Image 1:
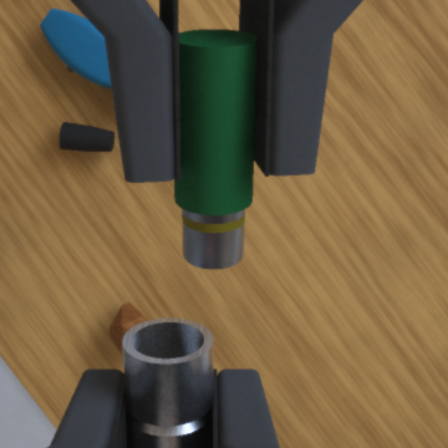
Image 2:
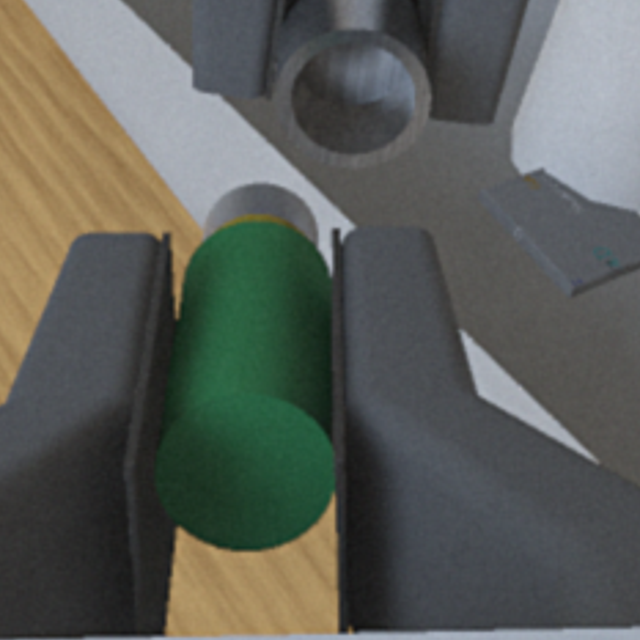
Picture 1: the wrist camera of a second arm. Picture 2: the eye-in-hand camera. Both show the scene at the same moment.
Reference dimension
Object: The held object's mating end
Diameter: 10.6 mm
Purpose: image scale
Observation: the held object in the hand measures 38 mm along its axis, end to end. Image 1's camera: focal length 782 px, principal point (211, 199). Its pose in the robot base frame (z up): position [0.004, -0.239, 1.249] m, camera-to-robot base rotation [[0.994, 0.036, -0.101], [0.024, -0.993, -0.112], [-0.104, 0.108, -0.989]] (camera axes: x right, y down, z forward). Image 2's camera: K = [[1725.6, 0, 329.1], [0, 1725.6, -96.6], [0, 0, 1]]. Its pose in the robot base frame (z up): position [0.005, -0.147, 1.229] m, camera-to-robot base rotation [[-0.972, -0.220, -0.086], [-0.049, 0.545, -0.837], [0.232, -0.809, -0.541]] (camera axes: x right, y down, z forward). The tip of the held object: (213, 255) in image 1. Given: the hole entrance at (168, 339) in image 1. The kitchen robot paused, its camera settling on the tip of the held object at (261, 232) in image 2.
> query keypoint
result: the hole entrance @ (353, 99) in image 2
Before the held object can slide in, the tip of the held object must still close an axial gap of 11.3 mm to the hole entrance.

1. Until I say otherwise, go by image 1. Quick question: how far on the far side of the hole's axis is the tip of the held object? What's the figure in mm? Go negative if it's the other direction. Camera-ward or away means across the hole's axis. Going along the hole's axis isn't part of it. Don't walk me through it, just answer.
8.8
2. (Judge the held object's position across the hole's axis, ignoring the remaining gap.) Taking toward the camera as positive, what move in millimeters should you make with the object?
8.8 mm
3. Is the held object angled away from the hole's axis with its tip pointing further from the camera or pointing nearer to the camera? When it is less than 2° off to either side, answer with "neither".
Further
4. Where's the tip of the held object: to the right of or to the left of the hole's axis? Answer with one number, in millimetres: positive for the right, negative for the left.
7.8
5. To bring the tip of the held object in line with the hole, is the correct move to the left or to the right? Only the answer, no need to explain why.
Left
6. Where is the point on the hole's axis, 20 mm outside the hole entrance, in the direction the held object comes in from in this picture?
(165, 227)
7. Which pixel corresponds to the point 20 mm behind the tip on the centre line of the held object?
(214, 145)
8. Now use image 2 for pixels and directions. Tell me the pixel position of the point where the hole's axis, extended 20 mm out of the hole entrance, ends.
(357, 204)
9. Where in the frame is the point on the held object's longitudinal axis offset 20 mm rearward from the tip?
(254, 345)
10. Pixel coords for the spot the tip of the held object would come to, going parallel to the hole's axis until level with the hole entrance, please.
(264, 172)
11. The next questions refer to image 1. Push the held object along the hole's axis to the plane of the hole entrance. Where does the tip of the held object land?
(213, 314)
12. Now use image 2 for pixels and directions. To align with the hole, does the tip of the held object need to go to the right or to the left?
Right
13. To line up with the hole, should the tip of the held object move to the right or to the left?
Right
